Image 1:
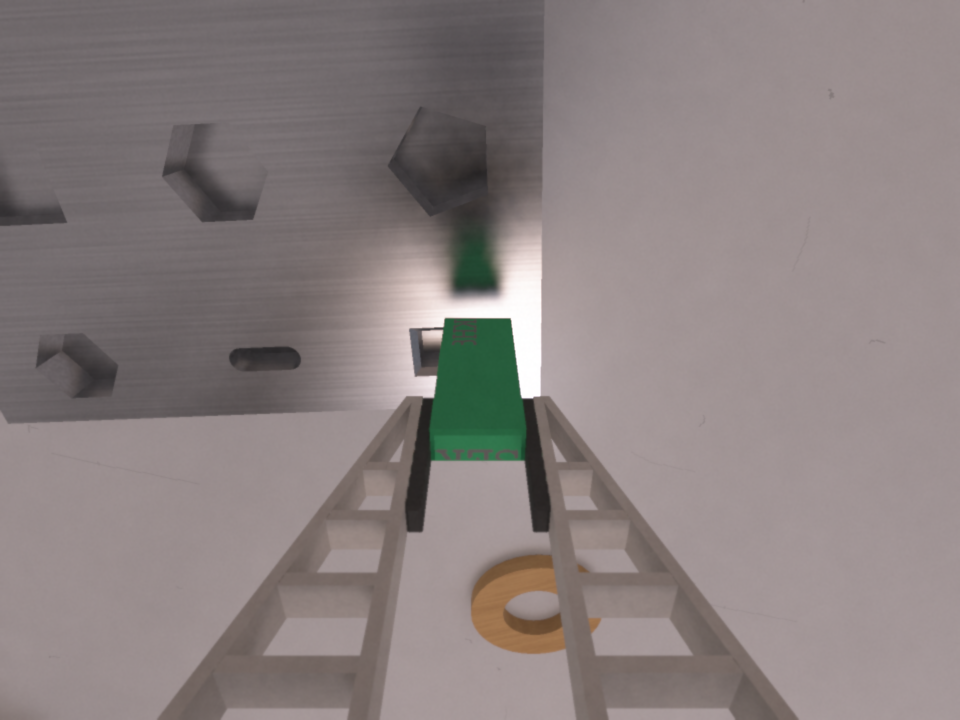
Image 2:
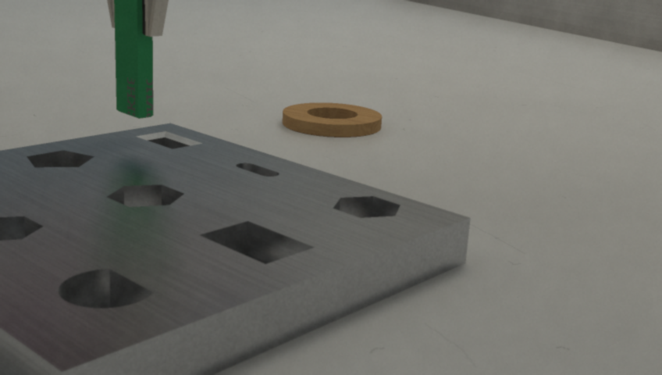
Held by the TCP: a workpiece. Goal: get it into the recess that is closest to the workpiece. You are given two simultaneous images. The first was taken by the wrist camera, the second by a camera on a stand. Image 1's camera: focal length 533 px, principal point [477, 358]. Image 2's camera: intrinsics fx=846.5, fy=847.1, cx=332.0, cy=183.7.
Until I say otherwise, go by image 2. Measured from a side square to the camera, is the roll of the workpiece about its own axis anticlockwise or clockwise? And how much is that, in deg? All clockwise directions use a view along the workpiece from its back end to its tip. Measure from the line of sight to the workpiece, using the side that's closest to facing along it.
Anticlockwise, 32°
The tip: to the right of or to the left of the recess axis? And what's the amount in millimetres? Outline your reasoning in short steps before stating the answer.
Tip at [134, 114], recess at [168, 139]
Gap along the axis ≈ 10.7 mm
Pushed straight in, it lands at [135, 140]
Its miss has a component of 33.8 px to the left
Scale that way ≈ 2.58 px/mm
Offset = 33.8 / 2.58 = 13.1 mm
Final answer: Left, 13.1 mm
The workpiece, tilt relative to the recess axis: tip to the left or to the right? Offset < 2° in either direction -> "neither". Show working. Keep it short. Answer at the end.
Tip at [134, 114]
30 mm back along its center line: [133, 37]
If it were straight, that would be at [133, 37]
The difference has a component of 0.0 px to the right
At about 2.7 px/mm, that's 0.0 / 2.7 = 0.0 mm
Its back end leans asin(0.0 / 30) = 0° that way
Final answer: neither
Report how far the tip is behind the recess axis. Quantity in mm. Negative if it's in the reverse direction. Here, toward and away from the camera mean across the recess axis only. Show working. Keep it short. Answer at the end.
Image 2: tip at [134, 114], recess at [168, 139]
Image 1: tip at [477, 328], recess at [456, 351]
Let g be the gap along the axis, d the offset away from image 2's camera, and s the offset to the right in image 2
s ≈ -13.1 mm
In image 2 it looks 9.9 mm out along the axis: 0.97 g + 0.25 d = 9.9
In image 1 it looks 4.8 mm across the axis (right is positive): 0.88 d - 0.47 s = 4.8
Solving: g = 10.6 mm, d = -1.5 mm
Final answer: -1.5
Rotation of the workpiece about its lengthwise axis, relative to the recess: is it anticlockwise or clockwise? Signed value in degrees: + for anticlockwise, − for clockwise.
-3
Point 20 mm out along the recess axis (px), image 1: [453, 390]
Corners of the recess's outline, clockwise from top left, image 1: [416, 334], [493, 331], [494, 367], [420, 370]
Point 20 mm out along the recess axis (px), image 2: [168, 90]
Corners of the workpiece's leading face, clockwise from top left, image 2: [119, 111], [130, 110], [150, 117], [139, 118]
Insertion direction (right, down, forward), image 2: [-0.05, 0.95, 0.30]
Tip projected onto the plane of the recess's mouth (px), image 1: [477, 310]
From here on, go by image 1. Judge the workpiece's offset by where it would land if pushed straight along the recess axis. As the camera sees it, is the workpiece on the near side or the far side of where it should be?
the near side
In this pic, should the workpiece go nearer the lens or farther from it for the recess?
Farther
